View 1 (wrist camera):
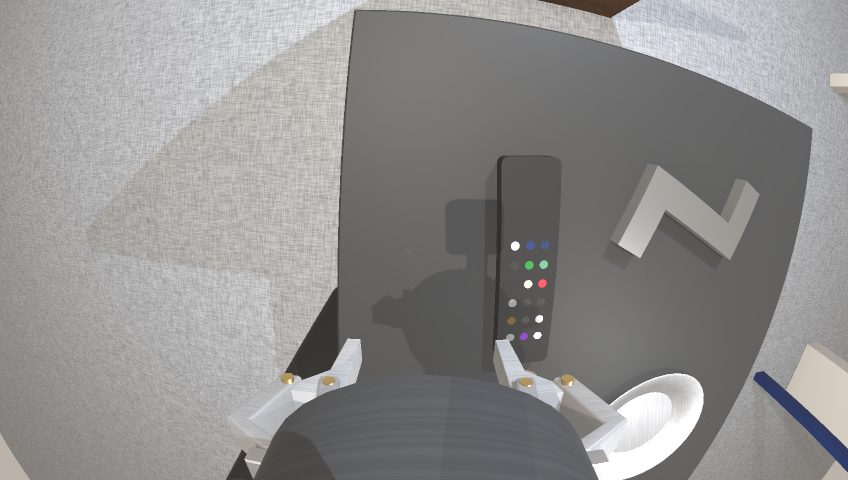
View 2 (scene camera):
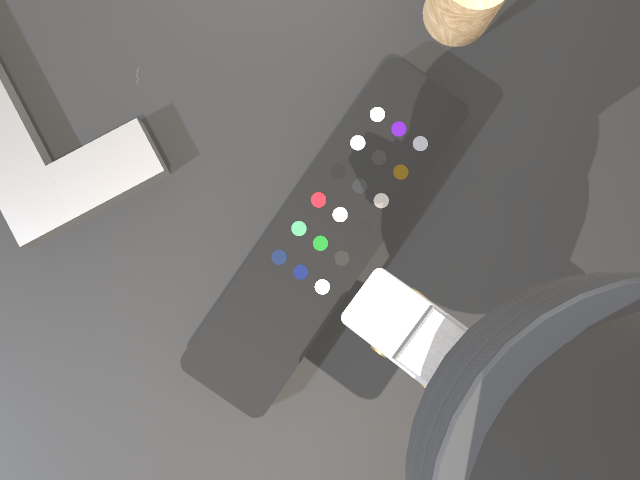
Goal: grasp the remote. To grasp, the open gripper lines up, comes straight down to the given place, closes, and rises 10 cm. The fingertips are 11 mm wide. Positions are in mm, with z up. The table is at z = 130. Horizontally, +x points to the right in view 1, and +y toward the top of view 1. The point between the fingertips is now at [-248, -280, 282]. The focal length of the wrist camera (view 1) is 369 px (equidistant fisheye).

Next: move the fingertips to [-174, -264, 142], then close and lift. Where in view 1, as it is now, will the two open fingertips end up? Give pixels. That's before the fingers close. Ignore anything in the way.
[488, 232] and [557, 232]

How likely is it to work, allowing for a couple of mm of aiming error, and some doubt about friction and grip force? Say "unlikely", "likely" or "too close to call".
too close to call

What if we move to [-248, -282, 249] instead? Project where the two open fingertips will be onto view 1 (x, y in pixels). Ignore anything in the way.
[372, 316] and [483, 317]

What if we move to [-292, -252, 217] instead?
[303, 242] and [399, 243]

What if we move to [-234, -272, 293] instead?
[391, 348] and [534, 346]

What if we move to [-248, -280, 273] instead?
[364, 339] and [491, 340]
